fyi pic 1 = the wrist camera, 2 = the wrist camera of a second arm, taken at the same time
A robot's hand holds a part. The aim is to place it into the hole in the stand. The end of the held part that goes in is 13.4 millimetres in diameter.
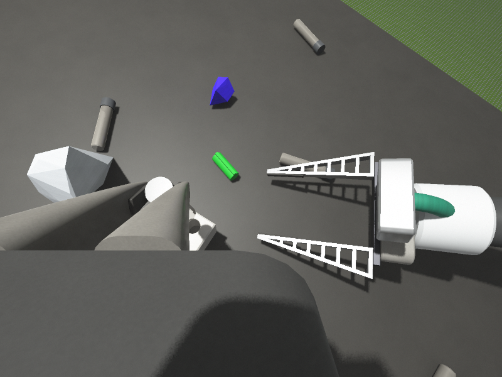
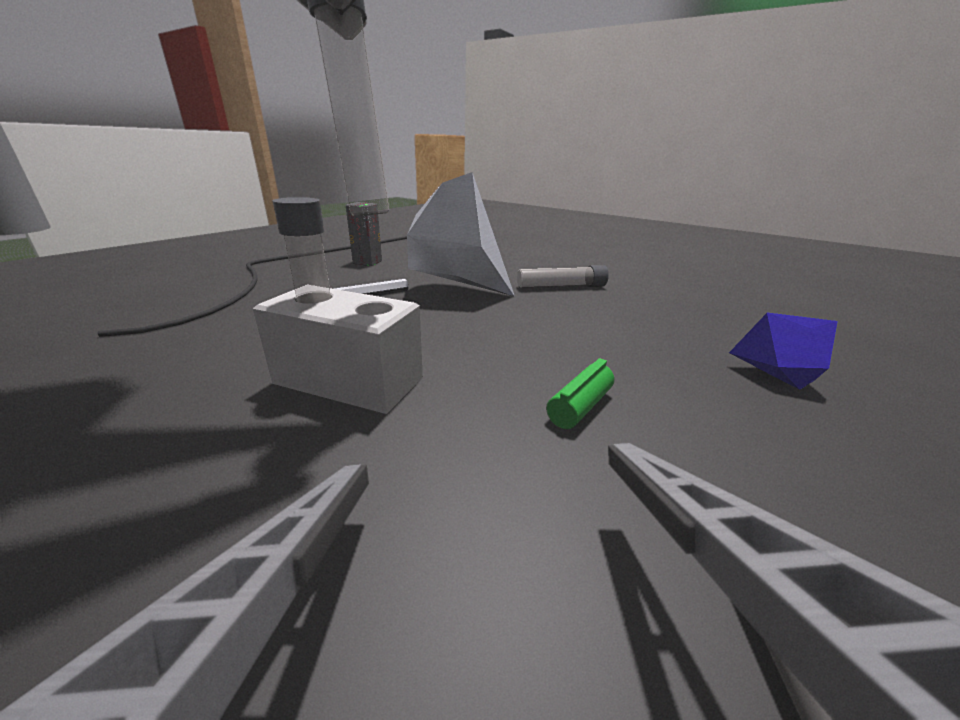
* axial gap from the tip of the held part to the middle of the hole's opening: 3.52 cm
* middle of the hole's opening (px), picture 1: (192, 226)
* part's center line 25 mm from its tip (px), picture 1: (179, 207)
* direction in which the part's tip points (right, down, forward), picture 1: [0.00, 0.30, 0.95]
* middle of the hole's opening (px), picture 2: (373, 307)
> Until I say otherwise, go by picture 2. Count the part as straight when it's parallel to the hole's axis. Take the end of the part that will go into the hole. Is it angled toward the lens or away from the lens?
Toward the lens
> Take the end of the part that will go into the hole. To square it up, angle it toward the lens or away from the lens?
Away from the lens
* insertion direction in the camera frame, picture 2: [-0.03, 0.88, 0.48]
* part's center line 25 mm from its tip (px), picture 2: (357, 133)
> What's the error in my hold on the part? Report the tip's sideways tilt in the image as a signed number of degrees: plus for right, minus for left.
4°
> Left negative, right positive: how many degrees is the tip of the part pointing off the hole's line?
4°
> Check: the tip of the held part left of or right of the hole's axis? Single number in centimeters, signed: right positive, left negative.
0.21
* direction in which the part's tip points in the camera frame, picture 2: [0.06, 0.92, 0.40]
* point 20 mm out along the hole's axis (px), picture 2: (368, 257)
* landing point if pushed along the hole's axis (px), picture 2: (379, 307)
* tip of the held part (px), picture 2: (370, 214)
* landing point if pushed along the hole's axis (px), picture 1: (192, 223)
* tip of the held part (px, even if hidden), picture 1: (187, 214)
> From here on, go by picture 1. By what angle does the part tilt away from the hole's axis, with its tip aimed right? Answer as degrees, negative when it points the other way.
6
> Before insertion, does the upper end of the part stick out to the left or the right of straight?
left
